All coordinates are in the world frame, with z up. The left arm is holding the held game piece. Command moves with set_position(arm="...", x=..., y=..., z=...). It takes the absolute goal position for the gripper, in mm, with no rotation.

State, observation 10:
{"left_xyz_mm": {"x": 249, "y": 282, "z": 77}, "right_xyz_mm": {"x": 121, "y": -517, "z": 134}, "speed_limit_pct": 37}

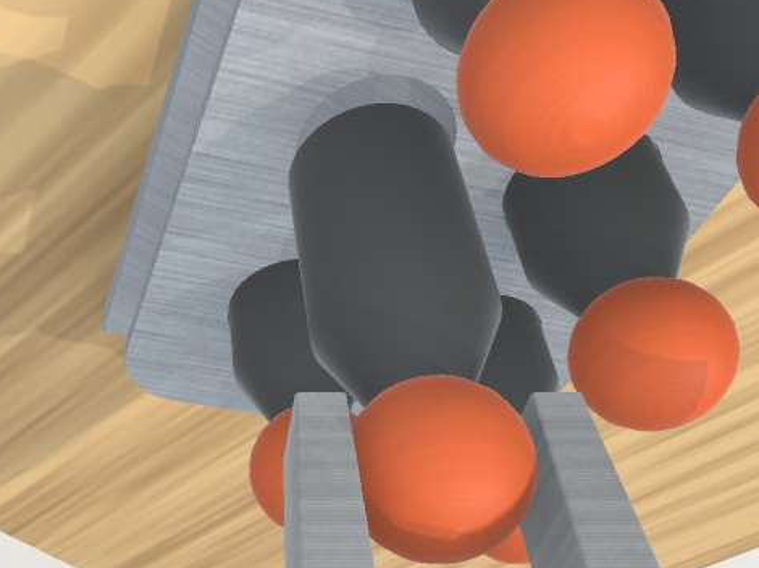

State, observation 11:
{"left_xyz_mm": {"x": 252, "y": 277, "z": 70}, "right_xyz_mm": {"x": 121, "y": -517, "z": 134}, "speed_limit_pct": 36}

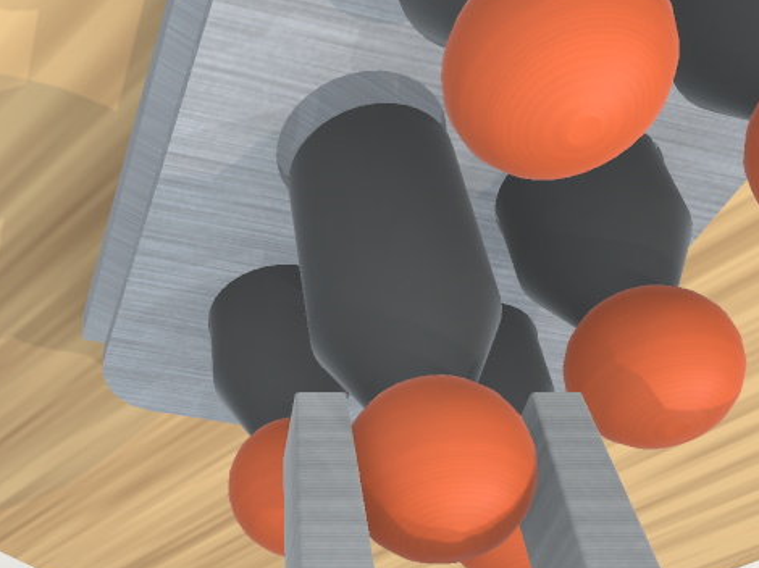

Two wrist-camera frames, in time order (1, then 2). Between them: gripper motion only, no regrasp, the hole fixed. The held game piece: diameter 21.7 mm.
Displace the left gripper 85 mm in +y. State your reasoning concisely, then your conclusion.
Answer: Now at {"x": 252, "y": 277, "z": 70}
Move by {"x": 0, "y": 85, "z": 0}
x: 252 + 0 = 252
y: 277 + 85 = 362
z: 70 + 0 = 70
Final answer: set_position(arm="left", x=252, y=362, z=70)

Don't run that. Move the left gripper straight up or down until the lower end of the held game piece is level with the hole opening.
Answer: set_position(arm="left", x=252, y=277, z=67)
